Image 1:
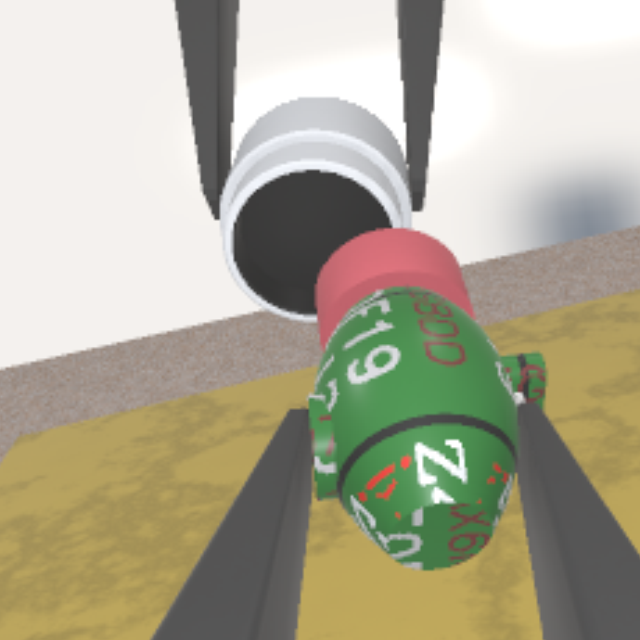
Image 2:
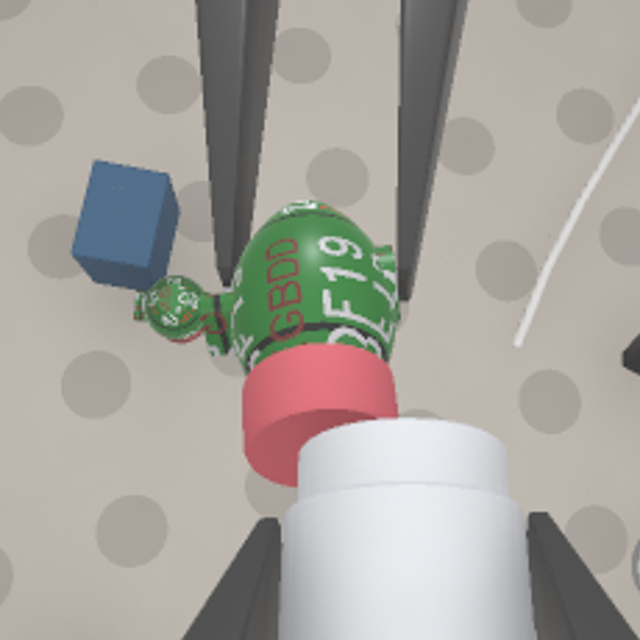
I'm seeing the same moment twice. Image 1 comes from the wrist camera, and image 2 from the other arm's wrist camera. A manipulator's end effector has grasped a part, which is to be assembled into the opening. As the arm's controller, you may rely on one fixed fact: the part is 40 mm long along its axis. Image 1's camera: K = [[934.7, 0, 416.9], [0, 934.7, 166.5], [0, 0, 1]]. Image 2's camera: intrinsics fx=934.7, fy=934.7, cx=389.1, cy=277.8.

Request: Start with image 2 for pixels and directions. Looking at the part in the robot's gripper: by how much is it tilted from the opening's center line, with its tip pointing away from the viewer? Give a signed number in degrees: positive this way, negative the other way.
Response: -12
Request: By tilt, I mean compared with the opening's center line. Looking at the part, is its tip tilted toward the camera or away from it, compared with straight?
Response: toward
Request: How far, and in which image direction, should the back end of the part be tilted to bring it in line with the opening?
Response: 5° to the right
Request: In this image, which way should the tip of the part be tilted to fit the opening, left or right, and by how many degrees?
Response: Left, 5 degrees
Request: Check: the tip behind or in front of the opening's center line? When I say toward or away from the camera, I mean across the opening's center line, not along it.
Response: Behind
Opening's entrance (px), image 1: (313, 245)
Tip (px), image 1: (388, 283)
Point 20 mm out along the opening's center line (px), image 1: (305, 323)
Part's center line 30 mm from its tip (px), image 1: (425, 461)
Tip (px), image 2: (323, 451)
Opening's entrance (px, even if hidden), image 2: (402, 453)
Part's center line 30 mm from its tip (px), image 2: (310, 273)
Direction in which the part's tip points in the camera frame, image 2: [0.11, 0.75, -0.65]
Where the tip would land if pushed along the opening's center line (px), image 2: (323, 468)
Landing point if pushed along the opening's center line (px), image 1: (387, 275)
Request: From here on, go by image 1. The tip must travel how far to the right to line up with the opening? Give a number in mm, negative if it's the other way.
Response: -10
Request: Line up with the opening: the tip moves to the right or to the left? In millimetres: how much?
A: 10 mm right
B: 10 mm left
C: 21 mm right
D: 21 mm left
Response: B
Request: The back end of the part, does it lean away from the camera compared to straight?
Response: Yes
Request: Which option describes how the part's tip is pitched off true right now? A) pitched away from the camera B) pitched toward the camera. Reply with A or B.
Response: B
